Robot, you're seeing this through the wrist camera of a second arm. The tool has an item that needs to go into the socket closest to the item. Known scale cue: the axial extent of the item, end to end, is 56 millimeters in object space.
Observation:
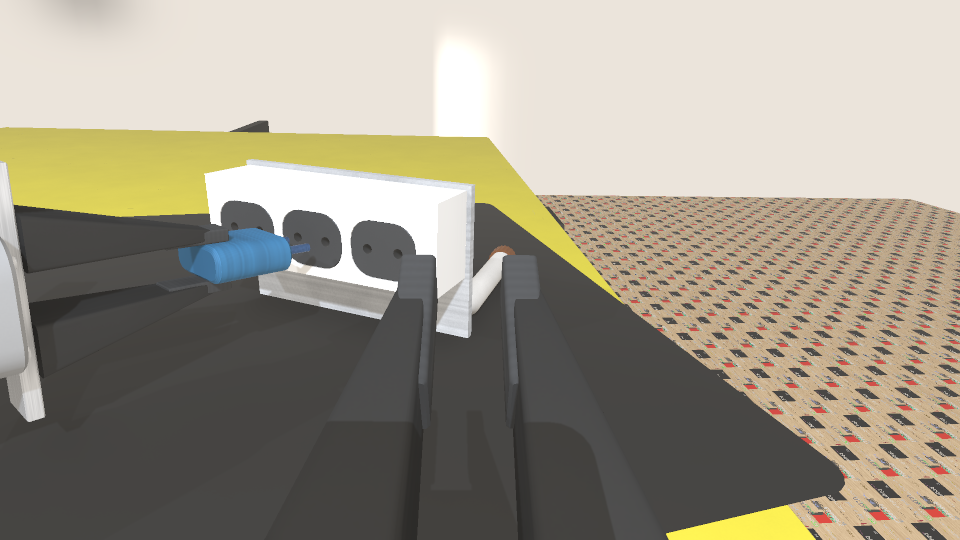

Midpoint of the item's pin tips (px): [298, 243]
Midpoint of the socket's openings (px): [311, 239]
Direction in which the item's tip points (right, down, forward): [0.62, -0.17, 0.77]
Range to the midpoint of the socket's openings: 34.4 cm
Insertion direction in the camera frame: [0.38, -0.29, 0.88]
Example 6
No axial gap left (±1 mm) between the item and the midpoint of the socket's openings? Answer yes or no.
No
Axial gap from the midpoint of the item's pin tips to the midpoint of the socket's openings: 9.9 mm
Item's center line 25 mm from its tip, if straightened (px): [266, 256]
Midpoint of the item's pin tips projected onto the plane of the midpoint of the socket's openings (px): [309, 239]
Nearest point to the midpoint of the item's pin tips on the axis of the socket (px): [299, 244]
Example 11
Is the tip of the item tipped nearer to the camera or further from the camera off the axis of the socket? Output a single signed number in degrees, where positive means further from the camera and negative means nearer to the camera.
-13
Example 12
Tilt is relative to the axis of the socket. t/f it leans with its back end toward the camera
false
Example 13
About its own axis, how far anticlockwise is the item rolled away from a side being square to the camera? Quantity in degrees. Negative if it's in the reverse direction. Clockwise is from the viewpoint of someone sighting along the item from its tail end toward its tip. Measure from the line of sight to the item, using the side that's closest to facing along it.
-17
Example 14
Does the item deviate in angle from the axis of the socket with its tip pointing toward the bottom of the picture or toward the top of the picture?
Down
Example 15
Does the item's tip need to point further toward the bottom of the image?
No
